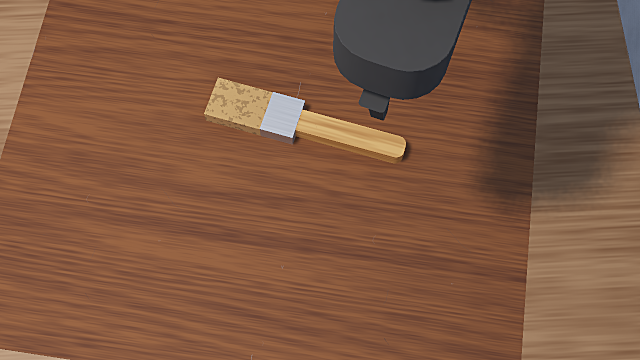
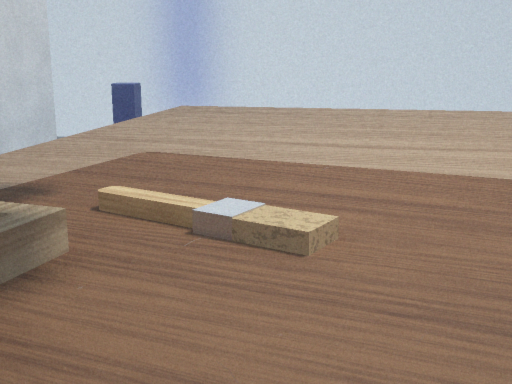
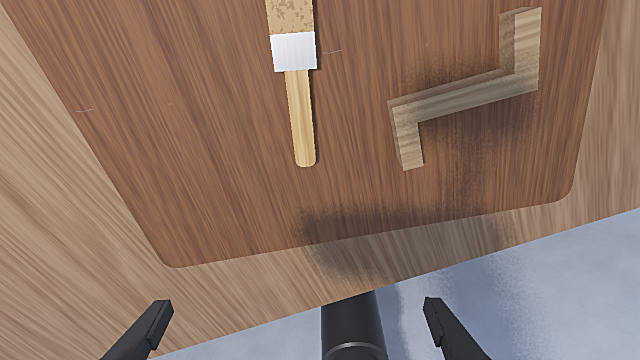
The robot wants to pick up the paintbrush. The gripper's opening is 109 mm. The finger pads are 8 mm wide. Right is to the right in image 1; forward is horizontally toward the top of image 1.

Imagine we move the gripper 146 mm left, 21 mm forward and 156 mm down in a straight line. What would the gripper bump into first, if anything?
Nothing
